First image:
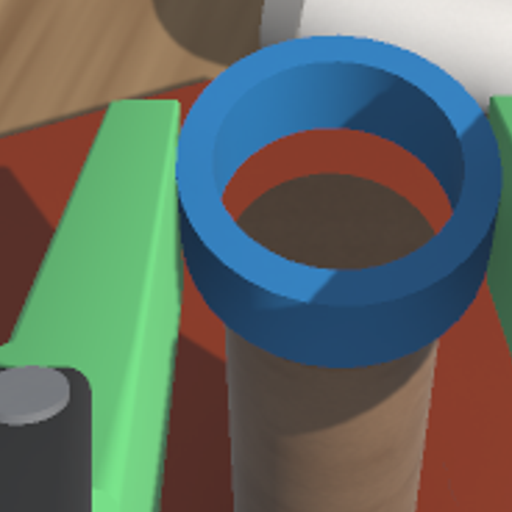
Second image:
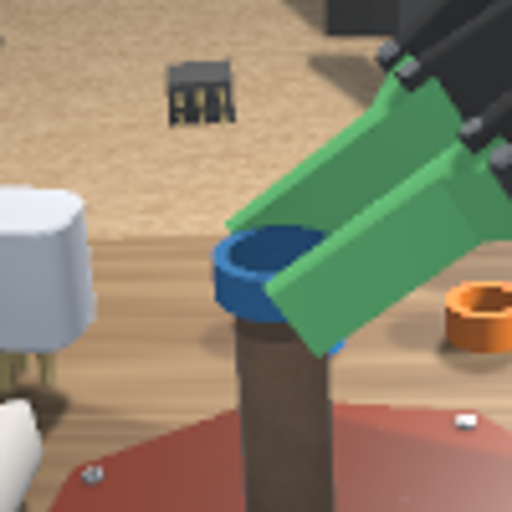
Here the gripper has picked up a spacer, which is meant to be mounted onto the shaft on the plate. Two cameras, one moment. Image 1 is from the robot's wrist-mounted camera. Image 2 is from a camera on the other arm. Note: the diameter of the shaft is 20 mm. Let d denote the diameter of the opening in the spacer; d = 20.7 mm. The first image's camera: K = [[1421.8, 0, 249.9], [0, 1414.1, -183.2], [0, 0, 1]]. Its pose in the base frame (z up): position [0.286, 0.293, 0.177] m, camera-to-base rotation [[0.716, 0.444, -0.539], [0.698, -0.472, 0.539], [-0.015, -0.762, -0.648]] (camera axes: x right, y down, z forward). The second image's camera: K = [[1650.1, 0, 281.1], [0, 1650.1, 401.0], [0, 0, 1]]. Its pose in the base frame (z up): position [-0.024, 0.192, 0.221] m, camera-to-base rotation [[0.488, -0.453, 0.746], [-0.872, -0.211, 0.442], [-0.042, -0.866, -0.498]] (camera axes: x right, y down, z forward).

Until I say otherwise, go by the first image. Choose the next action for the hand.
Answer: It's lined up and straight, so push it straight on.
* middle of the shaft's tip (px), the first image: x=333, y=266
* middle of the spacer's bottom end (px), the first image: x=335, y=224
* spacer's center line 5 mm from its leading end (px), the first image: x=336, y=190
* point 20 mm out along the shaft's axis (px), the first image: x=339, y=128
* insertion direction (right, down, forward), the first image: [0.02, 0.76, 0.65]
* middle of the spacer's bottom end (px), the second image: x=279, y=293
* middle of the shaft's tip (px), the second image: x=281, y=320
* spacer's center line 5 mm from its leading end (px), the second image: x=278, y=271
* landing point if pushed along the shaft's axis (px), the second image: x=280, y=320
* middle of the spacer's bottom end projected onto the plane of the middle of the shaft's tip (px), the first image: x=333, y=264
